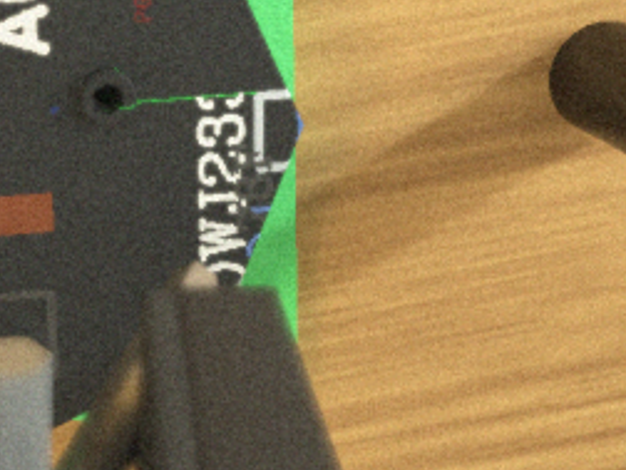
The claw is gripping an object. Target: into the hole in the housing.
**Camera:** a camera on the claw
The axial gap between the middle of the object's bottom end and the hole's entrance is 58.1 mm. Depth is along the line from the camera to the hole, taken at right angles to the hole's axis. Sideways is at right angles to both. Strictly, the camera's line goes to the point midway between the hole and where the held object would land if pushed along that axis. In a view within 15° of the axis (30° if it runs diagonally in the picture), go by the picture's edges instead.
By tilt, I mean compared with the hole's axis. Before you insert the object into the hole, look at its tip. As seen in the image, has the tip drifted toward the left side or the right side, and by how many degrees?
The right side, 23 degrees
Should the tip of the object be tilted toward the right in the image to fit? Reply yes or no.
no
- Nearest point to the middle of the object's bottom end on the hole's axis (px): [202, 319]
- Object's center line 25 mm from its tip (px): [107, 443]
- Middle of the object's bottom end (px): [196, 282]
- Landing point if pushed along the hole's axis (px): [104, 75]
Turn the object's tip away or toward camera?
toward
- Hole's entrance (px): [108, 99]
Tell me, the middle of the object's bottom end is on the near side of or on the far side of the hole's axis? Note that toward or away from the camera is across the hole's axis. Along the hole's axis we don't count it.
Near side
